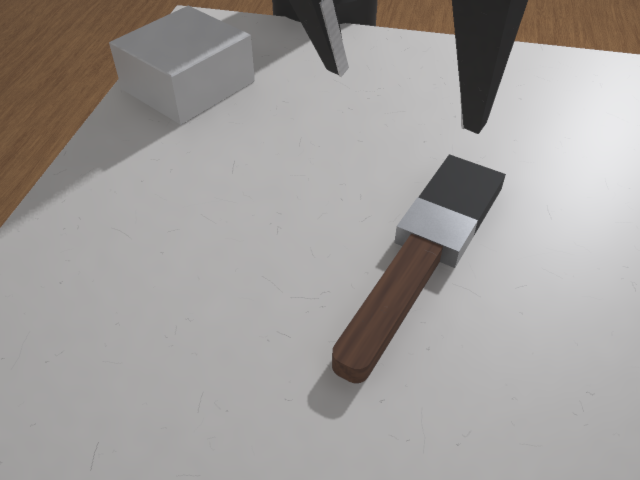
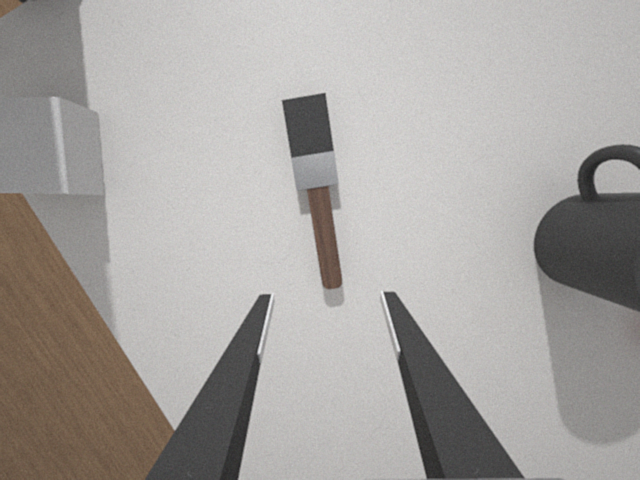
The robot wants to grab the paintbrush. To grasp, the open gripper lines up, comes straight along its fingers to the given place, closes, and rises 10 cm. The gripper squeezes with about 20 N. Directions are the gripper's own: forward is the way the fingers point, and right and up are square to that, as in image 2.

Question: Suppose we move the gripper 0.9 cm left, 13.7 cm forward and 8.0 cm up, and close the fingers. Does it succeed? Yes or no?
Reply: No

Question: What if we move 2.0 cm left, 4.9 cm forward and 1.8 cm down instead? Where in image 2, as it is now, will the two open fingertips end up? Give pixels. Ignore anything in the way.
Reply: (256, 270) and (331, 268)

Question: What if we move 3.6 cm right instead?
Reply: (355, 295) and (462, 293)

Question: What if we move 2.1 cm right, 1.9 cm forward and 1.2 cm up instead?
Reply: (320, 252) and (418, 249)

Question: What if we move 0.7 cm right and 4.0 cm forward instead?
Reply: (296, 251) and (380, 249)
